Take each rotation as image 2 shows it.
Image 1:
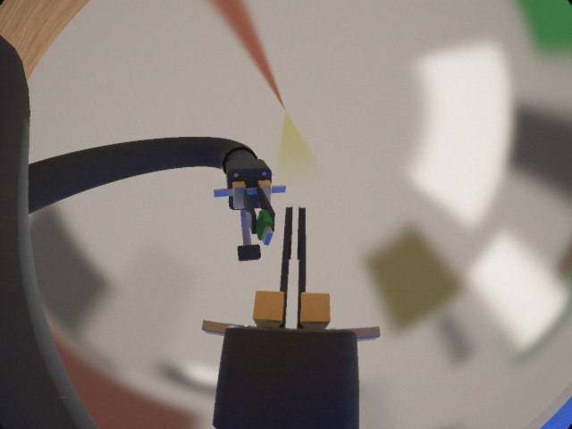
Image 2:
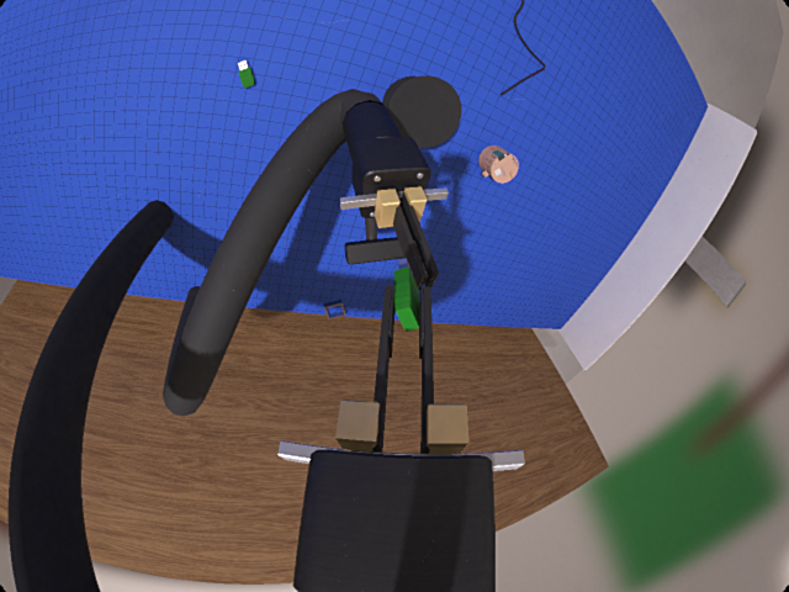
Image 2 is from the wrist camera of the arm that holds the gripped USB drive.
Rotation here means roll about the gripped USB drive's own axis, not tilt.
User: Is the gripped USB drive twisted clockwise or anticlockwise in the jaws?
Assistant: Anticlockwise
